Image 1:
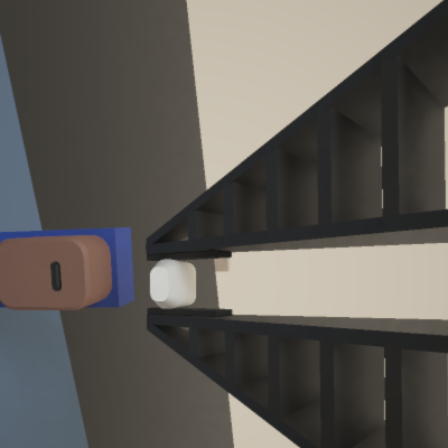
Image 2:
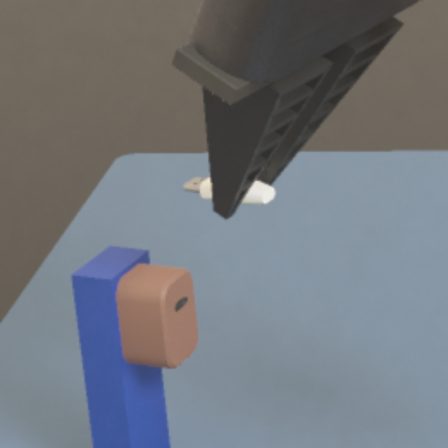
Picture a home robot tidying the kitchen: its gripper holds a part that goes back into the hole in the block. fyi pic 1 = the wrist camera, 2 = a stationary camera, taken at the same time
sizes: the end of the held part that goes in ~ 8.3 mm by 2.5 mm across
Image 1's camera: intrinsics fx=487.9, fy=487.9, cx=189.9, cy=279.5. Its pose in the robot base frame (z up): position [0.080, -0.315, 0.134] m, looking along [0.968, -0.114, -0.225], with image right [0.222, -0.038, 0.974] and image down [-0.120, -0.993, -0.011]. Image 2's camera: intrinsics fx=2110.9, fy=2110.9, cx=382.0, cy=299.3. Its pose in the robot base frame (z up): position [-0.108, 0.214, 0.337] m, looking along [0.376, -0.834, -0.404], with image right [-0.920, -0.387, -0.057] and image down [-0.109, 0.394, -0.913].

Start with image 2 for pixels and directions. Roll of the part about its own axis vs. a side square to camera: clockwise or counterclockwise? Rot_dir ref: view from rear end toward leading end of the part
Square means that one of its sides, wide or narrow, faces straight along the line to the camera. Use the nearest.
Counterclockwise
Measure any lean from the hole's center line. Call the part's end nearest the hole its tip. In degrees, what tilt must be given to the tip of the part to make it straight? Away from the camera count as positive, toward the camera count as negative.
-6.7°
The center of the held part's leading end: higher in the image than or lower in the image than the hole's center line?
Higher
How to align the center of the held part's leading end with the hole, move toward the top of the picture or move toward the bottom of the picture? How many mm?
Down, 38.2 mm
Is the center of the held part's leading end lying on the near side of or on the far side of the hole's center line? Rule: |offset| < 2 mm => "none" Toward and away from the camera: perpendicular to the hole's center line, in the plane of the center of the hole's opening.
Near side
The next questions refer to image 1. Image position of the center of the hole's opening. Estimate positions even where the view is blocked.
(56, 276)
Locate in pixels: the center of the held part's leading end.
(191, 283)
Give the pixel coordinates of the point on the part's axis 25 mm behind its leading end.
(165, 284)
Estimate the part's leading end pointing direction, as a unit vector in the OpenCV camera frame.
[0.22, 0.01, 0.98]
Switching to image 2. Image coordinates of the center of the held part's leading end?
(190, 183)
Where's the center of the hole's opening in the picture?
(181, 303)
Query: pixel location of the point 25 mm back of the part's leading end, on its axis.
(257, 193)
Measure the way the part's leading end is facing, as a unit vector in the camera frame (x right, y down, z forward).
[-0.86, -0.15, 0.48]
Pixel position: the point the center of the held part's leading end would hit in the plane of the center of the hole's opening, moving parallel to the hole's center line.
(171, 181)
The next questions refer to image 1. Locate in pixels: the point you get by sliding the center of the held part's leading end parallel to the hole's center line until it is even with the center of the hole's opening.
(196, 280)
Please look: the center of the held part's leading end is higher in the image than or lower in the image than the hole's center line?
Lower
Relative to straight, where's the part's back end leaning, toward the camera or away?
It's leaning toward the camera.
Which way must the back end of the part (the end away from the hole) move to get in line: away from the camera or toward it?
Away from the camera
